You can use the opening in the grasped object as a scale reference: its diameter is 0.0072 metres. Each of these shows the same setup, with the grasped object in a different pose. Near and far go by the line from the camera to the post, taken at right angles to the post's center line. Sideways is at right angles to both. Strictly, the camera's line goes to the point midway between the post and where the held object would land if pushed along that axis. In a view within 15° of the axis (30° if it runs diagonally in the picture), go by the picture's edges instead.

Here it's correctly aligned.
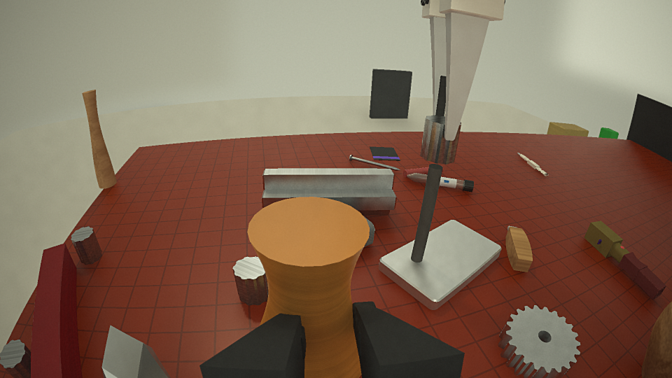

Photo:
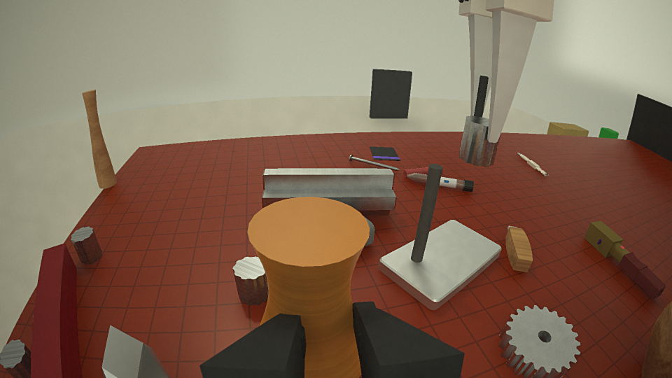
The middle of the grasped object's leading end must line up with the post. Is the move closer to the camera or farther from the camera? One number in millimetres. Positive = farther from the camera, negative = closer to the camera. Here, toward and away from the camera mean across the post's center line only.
1
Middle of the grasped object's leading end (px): (476,159)
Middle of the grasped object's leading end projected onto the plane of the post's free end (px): (472,175)

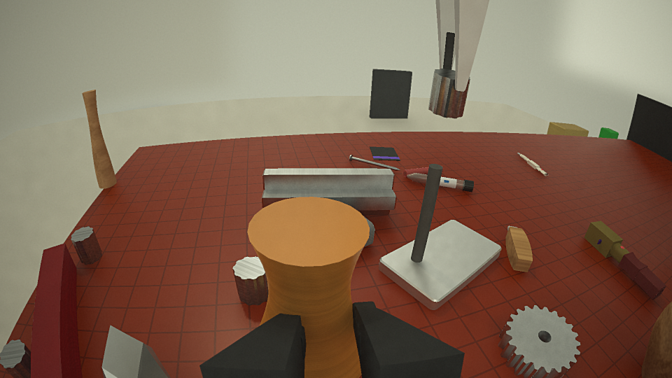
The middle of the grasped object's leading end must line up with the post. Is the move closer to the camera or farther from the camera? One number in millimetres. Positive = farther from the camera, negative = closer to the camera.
-7
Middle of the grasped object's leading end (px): (445,110)
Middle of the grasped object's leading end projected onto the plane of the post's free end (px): (437,161)

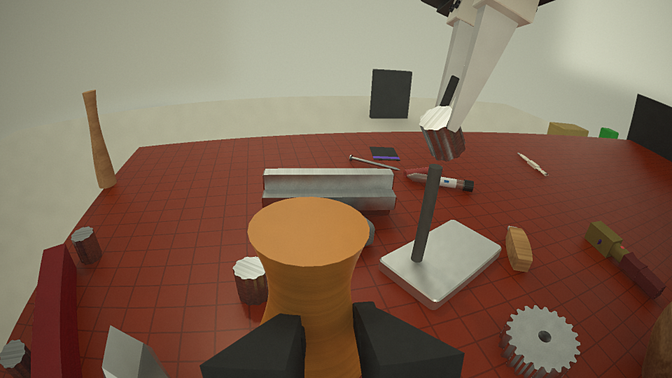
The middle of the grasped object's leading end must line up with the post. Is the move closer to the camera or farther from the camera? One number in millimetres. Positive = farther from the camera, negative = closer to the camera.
1
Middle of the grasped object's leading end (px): (448,148)
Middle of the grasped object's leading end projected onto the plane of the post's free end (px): (444,169)

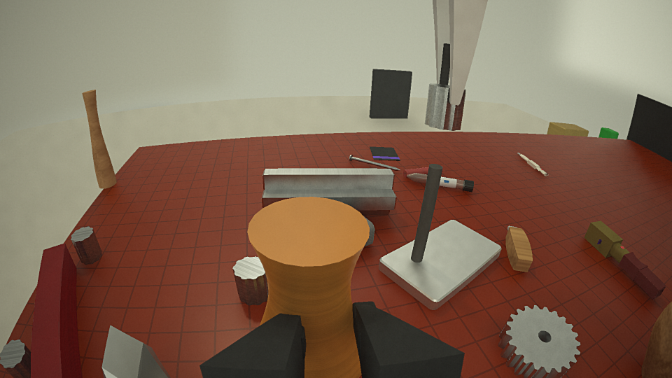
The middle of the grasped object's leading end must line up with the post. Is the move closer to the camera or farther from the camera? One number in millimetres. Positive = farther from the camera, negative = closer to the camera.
0
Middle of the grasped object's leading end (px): (442,125)
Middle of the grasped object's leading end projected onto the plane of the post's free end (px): (435,166)

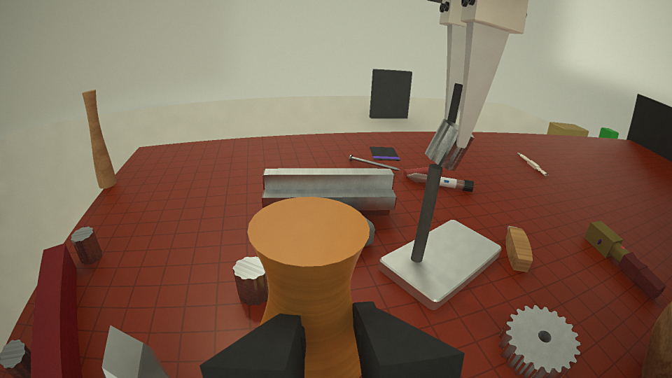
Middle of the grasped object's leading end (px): (440,160)
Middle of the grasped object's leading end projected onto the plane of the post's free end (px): (439,166)

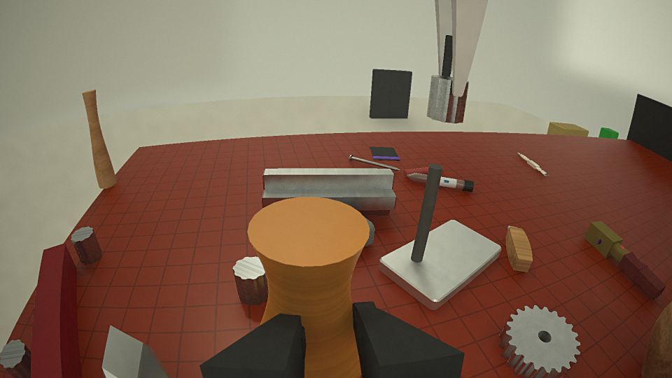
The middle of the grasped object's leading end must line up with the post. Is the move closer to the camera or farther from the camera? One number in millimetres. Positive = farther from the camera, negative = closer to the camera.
1
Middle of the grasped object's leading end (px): (444,118)
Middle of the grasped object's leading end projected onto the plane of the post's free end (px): (436,167)

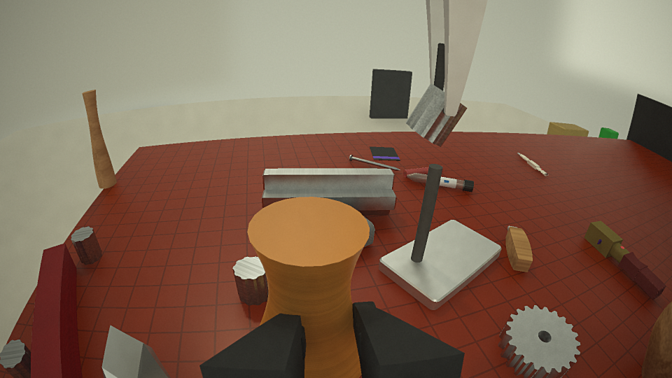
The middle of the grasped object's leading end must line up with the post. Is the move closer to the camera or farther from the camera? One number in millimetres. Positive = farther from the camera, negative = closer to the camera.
23
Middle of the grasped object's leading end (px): (423,134)
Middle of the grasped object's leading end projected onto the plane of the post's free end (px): (416,182)
